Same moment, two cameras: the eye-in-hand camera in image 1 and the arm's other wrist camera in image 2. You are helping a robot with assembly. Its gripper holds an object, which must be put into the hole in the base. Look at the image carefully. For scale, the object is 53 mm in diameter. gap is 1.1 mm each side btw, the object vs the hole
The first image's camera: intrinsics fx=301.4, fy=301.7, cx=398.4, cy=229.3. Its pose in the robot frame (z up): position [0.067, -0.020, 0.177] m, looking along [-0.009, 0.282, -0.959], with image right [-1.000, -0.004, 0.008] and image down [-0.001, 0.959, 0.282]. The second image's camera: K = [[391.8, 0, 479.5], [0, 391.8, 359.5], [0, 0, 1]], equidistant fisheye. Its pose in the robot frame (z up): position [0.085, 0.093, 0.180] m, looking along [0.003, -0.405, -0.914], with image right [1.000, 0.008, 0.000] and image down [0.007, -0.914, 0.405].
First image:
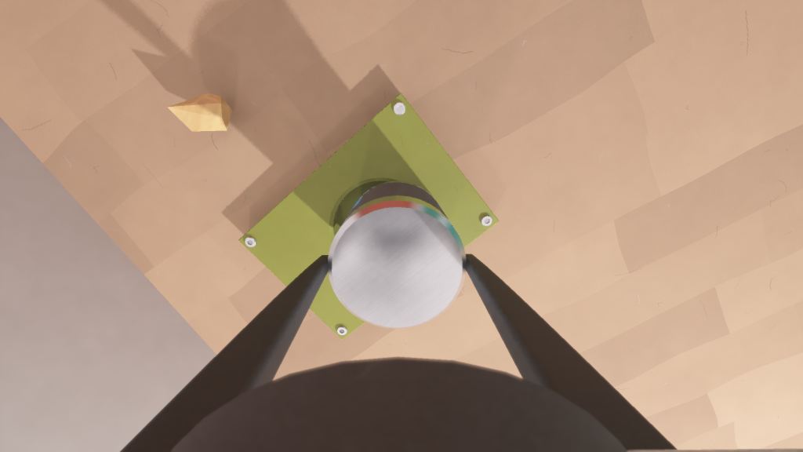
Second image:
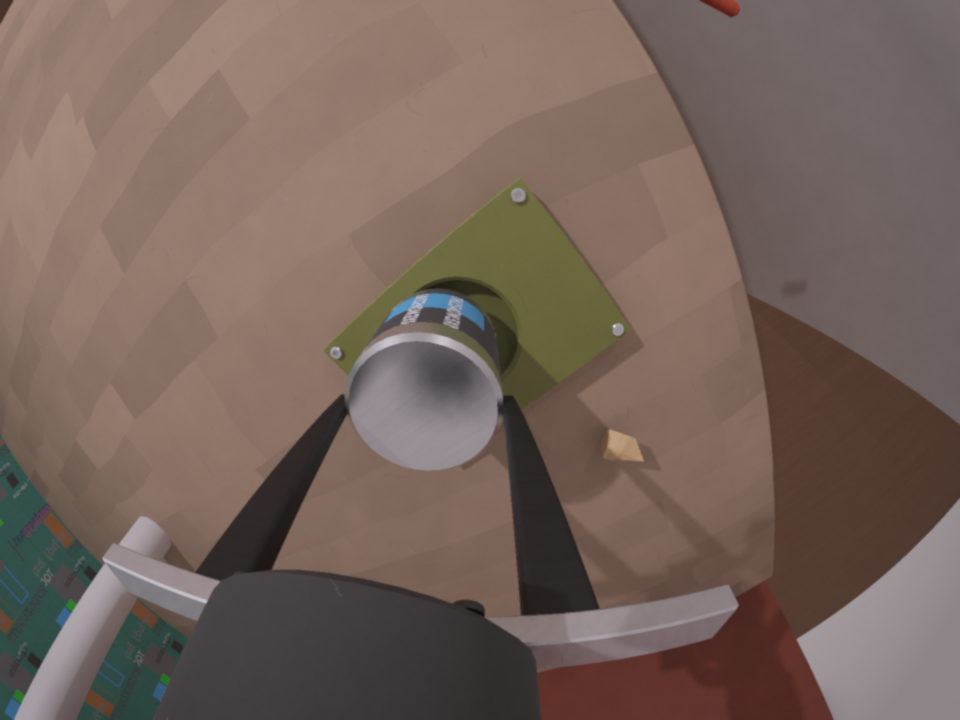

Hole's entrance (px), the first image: (381, 230)
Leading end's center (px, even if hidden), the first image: (396, 227)
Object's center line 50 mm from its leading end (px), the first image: (397, 261)
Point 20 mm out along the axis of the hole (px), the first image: (379, 241)
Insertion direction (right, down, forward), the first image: [-0.01, -0.28, 0.96]
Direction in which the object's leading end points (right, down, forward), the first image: [-0.01, -0.28, 0.96]
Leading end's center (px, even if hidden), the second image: (438, 343)
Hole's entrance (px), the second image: (458, 340)
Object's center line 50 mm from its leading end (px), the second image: (425, 397)
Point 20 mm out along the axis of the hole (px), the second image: (455, 357)
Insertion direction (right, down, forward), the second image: [0.00, -0.41, 0.91]
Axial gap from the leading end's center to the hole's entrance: 0.2 mm
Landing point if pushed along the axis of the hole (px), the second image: (438, 343)
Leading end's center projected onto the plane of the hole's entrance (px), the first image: (396, 227)

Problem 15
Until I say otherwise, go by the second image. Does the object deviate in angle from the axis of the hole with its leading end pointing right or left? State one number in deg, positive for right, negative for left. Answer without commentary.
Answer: 0

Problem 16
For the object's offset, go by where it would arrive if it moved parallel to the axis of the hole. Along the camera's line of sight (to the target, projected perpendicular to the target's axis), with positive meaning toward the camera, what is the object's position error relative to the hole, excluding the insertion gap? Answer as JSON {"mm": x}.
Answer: {"mm": -3.6}

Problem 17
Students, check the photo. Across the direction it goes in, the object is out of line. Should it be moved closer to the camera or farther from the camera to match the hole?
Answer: Closer
